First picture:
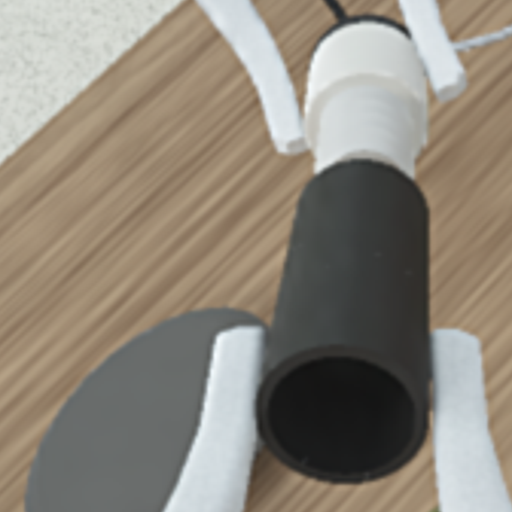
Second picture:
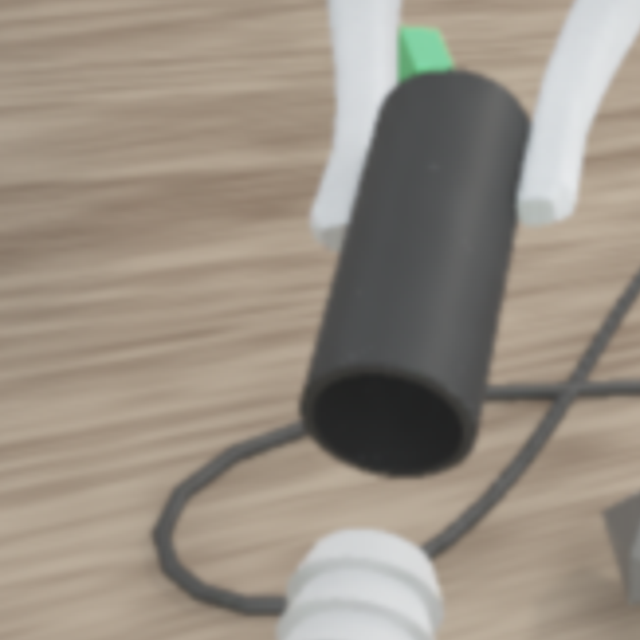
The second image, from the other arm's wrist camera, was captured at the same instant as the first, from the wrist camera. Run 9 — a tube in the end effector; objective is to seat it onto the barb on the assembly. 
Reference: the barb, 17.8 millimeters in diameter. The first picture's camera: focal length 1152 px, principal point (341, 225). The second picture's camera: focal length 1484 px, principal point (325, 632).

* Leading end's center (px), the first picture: (362, 218)
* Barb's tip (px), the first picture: (364, 185)
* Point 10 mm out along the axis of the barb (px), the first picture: (363, 214)
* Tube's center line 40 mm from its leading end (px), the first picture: (346, 368)
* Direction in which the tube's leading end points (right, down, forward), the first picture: [0.07, -0.49, 0.87]
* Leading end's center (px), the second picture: (387, 425)
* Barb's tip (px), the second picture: (371, 567)
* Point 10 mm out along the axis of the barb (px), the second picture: (385, 499)
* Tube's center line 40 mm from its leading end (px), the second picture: (441, 186)
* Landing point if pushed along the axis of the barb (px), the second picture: (361, 545)
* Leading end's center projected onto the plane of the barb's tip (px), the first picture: (364, 164)

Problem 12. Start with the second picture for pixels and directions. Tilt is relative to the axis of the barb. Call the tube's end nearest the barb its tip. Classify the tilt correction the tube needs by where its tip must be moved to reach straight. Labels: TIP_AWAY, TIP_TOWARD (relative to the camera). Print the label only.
TIP_TOWARD

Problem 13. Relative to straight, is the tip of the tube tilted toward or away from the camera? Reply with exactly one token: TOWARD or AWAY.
AWAY

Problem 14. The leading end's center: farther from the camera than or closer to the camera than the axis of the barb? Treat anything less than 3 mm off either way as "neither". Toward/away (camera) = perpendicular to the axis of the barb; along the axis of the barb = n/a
Closer

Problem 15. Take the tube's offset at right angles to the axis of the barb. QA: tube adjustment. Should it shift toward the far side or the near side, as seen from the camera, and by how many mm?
Far side, 4 mm

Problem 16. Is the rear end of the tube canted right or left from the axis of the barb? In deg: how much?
Right, 1°

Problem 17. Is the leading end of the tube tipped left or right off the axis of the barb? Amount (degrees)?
Left, 1°

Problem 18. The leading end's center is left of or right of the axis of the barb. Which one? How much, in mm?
Left, 2 mm

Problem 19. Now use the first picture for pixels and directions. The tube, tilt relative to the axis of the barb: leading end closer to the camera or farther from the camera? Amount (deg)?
Farther, 2°

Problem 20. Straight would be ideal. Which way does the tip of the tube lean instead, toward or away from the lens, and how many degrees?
Away from the lens, 2°
